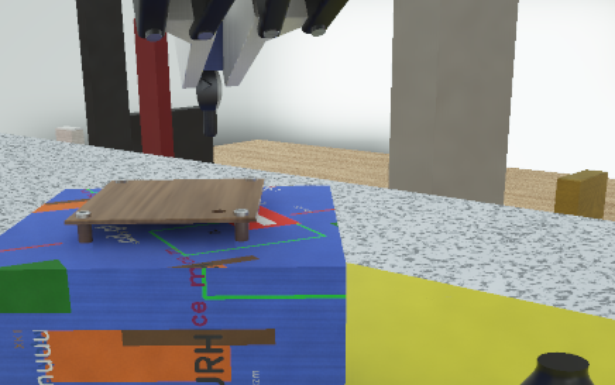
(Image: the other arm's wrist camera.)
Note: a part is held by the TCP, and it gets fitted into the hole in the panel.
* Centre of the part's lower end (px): [210, 136]
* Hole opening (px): [218, 211]
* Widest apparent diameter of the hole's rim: 15 px
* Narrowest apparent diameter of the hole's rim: 3 px
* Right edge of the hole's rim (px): [226, 211]
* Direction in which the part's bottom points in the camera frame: [0.00, 0.94, 0.33]
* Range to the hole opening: 29.5 cm
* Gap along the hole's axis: 26.2 mm
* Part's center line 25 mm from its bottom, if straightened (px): [207, 61]
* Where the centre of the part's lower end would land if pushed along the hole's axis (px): [213, 210]

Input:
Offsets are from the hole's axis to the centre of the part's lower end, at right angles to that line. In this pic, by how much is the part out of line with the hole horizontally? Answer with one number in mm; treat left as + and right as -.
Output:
+1.9 mm

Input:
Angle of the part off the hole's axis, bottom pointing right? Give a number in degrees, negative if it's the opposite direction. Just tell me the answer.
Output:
-1

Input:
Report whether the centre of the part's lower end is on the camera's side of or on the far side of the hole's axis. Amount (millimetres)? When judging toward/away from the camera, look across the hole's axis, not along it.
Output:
Unclear from this view: somewhere between 0.0 mm and 11.0 mm to the far side. A closer look or another angle would help.
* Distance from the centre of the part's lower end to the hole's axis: 2.9 mm
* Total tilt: 1°
